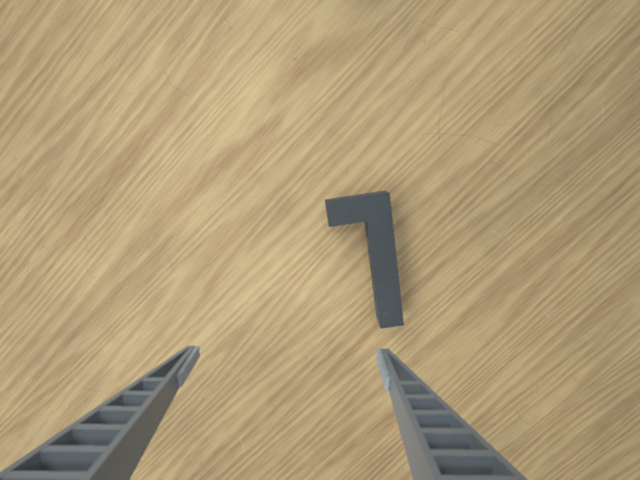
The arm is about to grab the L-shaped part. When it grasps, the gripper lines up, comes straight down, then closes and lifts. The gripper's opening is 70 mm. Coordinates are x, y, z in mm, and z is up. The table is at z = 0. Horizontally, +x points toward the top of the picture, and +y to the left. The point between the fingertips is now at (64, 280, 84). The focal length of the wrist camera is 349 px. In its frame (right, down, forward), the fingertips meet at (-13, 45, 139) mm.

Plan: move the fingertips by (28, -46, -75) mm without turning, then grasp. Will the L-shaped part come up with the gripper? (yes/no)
yes

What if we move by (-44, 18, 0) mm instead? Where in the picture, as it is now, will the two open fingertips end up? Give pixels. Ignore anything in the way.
(165, 446) and (330, 448)

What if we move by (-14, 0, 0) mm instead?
(202, 383) and (375, 386)

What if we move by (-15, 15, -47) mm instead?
(203, 331) and (333, 333)

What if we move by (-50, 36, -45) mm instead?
(166, 391) and (294, 392)
